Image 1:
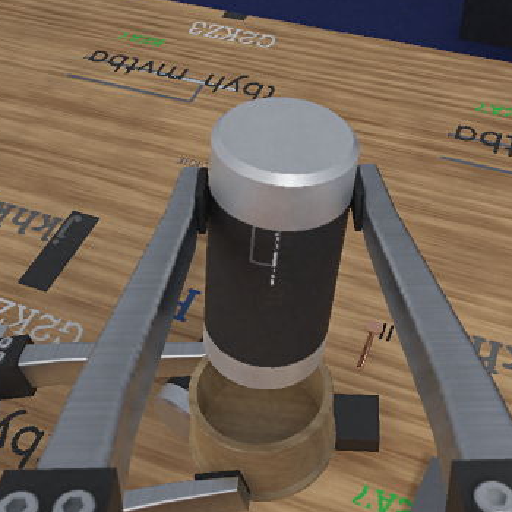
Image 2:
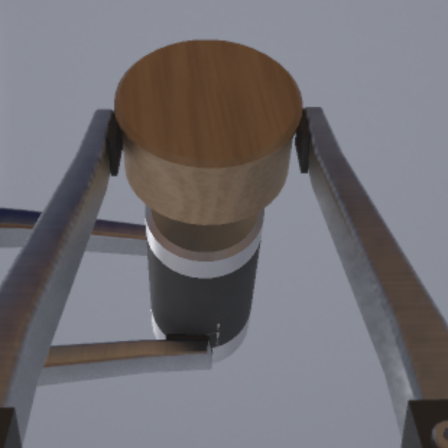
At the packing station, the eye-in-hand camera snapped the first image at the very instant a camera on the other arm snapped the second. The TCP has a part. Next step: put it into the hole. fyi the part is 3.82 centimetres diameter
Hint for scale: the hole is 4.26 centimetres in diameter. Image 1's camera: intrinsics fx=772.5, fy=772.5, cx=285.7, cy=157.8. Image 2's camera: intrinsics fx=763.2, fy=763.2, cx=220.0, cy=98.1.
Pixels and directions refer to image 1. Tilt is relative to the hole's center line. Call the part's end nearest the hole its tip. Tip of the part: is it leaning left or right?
Left.

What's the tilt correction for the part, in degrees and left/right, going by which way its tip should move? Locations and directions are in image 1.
6° right

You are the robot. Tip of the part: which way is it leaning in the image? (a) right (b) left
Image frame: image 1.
b

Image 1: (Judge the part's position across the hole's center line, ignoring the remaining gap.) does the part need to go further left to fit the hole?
yes
